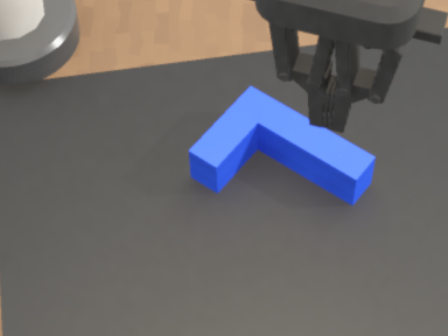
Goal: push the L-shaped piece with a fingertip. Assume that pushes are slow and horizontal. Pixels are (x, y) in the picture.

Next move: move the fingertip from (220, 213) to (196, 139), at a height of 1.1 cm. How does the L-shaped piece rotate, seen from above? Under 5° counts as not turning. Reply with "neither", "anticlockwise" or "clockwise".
clockwise

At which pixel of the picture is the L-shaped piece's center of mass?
(277, 146)

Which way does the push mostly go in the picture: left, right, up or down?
up
